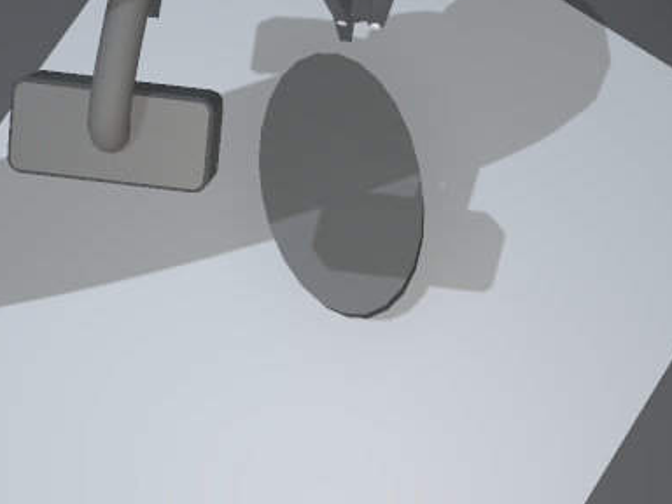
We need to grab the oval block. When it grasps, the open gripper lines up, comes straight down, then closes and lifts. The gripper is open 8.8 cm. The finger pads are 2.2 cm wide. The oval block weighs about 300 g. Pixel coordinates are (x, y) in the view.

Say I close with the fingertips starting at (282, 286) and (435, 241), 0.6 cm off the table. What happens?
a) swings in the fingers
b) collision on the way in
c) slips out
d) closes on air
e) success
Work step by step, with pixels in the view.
Way in: clear.
The fingers overlap it by 2.8 cm from their tips.
Width at the pads: 7.6 cm
Once gripped, the pads press on it about 15° from head-on.
Weight: about 300 g
Center of mass: (343, 186), 4.2 cm horizontally from the middle of where it's gripped
The pads can hold that.
Answer: e
